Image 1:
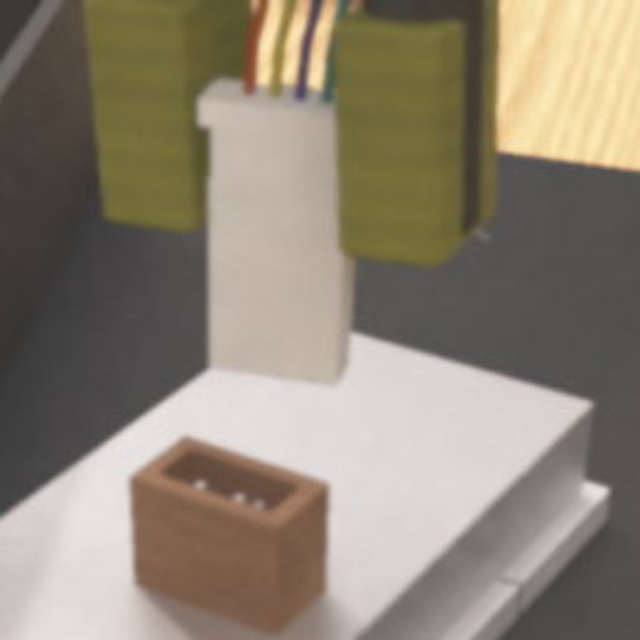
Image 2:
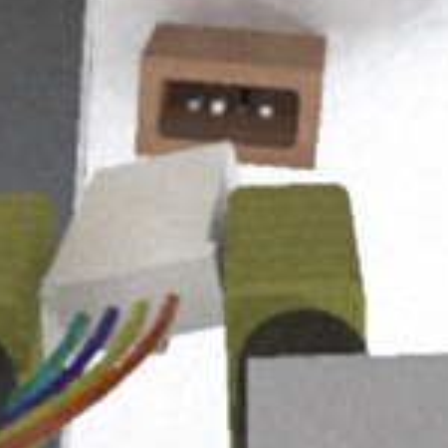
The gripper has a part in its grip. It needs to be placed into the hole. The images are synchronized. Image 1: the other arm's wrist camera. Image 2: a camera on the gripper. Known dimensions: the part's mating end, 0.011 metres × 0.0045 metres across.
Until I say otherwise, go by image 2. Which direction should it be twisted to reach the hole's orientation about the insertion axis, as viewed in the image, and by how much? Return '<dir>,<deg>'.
clockwise,17.5

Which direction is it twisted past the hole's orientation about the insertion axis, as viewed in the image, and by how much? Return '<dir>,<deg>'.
counterclockwise,17.5

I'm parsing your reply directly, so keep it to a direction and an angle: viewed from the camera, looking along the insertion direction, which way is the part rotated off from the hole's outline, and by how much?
counterclockwise 17.5°

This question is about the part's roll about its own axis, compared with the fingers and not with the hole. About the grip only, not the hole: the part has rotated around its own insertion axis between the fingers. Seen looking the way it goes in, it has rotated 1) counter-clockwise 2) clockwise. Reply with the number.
1

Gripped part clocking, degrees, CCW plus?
+11.9°

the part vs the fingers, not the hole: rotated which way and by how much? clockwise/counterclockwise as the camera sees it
counterclockwise, 11.9°

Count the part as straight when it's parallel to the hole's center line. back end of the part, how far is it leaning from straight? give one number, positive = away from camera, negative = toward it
+1.9°

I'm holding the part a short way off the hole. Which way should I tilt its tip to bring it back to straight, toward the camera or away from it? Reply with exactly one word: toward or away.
away

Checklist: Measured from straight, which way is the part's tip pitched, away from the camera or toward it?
The tip is pitched 1.9° toward the camera.

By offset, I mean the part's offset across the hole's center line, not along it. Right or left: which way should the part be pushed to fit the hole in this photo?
It should be pushed to the right.

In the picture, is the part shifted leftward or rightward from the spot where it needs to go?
It's shifted leftward.

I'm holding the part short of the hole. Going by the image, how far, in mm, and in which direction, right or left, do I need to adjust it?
2.9 mm, right

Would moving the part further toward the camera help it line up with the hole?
Yes
